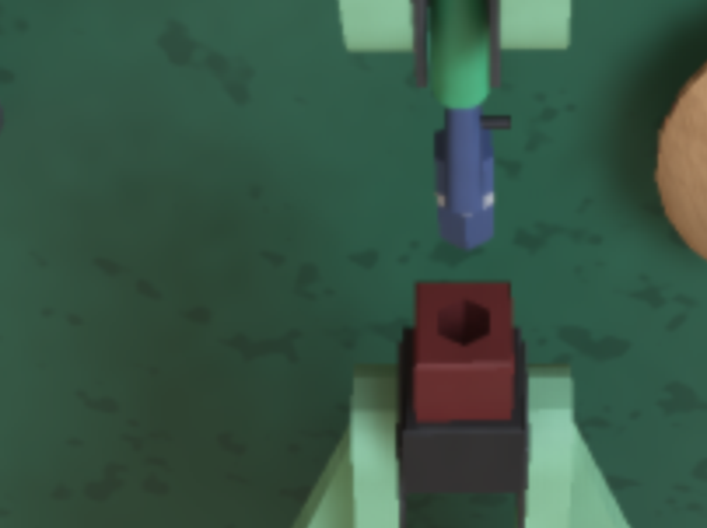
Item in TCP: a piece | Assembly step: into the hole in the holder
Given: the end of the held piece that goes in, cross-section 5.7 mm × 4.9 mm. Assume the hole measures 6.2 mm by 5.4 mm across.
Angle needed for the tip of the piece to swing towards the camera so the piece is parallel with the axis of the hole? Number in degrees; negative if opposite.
+1
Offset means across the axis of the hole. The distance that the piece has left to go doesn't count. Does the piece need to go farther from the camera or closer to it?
Farther from the camera, by 8 mm.
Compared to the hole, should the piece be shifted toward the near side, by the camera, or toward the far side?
Toward the far side, 8 mm.
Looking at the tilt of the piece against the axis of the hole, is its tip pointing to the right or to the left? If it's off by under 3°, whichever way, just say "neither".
neither
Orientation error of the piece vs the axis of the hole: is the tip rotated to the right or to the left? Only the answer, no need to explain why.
right
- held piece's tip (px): [466, 232]
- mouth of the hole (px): [463, 322]
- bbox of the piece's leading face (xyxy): [447, 215, 486, 249]
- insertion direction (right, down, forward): [-0.04, 0.57, 0.82]
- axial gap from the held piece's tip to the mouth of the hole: 26 mm
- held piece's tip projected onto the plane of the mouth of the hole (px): [464, 387]
